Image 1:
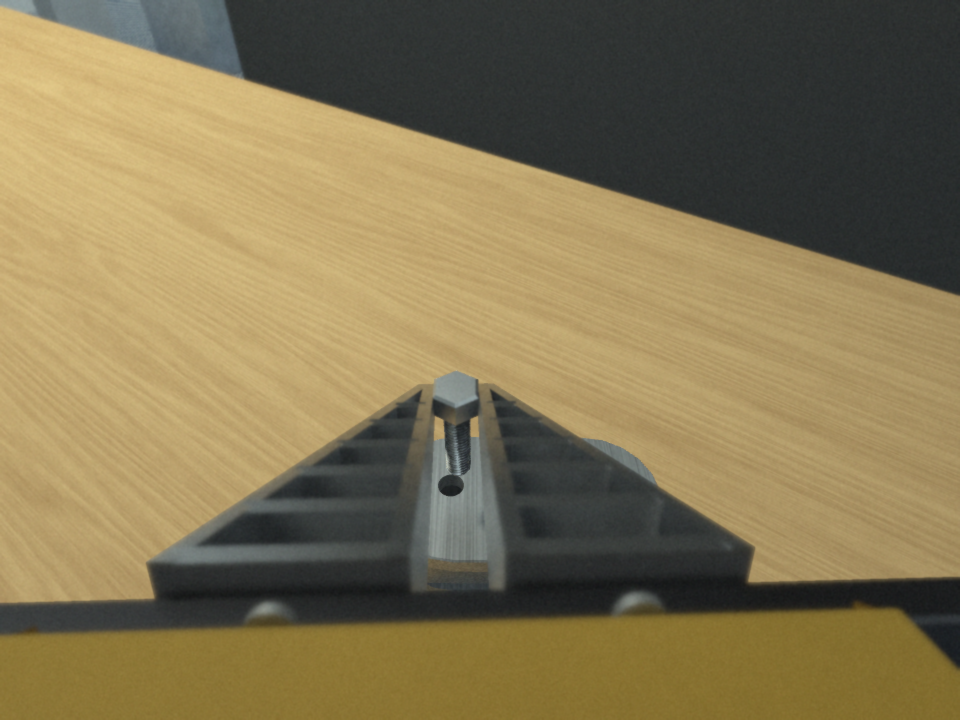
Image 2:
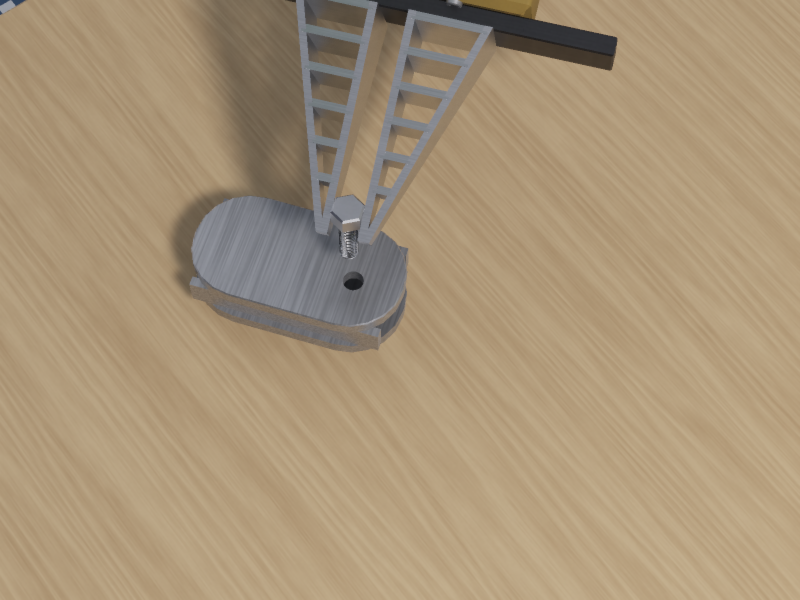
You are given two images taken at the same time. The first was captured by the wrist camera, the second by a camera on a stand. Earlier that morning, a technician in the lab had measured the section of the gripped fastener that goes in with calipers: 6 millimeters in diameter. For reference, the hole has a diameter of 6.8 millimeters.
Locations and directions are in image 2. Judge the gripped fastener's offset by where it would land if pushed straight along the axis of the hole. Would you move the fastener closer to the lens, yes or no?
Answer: Yes

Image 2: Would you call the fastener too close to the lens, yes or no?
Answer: No

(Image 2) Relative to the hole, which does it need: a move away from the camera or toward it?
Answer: toward

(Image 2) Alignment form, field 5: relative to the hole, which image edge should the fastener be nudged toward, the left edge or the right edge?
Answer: Right edge

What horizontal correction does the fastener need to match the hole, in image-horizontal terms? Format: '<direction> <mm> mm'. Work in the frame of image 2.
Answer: right 1 mm
